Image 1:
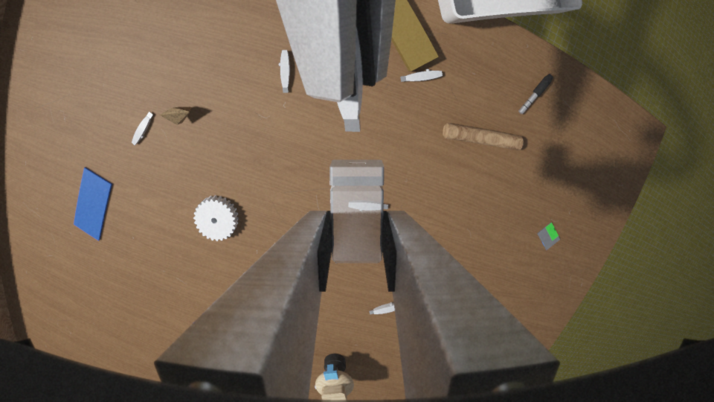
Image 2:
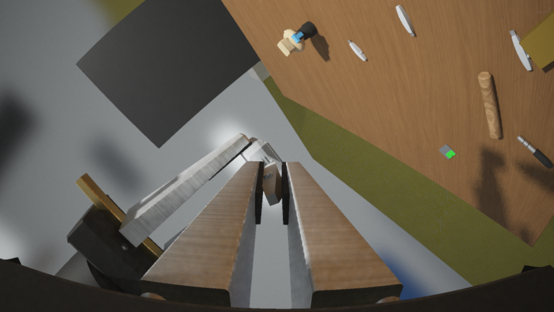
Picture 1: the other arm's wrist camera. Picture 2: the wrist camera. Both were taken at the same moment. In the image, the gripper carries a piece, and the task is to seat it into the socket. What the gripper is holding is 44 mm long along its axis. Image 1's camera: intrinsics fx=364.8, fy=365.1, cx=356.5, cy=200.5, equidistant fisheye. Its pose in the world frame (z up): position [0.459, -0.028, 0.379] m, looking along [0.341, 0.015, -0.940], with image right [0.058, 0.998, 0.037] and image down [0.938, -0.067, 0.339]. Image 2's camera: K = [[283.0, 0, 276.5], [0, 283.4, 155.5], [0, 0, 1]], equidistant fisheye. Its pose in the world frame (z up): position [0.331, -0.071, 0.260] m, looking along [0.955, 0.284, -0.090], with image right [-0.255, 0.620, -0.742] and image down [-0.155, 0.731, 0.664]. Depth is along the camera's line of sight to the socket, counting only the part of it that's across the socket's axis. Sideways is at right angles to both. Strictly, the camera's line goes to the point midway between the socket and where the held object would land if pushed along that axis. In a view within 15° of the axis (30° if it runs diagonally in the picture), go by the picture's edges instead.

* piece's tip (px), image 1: (353, 130)
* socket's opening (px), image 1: (356, 163)
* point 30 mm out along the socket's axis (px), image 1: (356, 79)
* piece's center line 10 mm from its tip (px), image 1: (350, 104)
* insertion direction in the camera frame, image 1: [0.00, 0.96, 0.28]
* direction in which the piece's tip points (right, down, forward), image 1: [0.09, 0.80, 0.59]
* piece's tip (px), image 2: (272, 163)
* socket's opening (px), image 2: (267, 161)
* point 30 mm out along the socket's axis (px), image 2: (286, 172)
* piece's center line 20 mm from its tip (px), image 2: (272, 177)
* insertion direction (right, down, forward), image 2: [-0.34, -0.16, 0.93]
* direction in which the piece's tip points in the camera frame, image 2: [-0.01, -0.31, 0.95]
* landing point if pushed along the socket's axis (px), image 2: (266, 160)
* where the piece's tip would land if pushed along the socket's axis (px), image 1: (353, 163)
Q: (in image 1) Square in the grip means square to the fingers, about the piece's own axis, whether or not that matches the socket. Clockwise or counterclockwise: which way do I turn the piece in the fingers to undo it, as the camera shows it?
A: clockwise
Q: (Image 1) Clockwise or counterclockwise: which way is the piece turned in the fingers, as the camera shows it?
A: counterclockwise
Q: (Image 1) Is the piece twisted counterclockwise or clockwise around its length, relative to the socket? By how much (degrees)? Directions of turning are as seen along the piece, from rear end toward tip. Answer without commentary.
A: 15° clockwise
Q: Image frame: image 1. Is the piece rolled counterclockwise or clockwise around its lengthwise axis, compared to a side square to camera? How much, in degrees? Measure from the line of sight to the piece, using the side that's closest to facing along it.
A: Can't tell exactly from this view: probably between 33° clockwise and 2° clockwise. I'd look again from closer, or from another side.
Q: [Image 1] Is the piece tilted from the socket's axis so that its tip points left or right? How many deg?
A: 5° right
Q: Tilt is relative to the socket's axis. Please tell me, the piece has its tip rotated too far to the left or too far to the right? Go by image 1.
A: Too far to the right.
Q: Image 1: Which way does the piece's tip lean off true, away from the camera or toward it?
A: Away
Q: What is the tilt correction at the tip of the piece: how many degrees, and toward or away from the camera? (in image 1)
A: 20° toward the camera
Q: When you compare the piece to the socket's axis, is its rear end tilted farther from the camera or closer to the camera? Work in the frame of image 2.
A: closer
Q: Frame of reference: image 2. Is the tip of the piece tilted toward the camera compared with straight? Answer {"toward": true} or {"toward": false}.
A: {"toward": false}
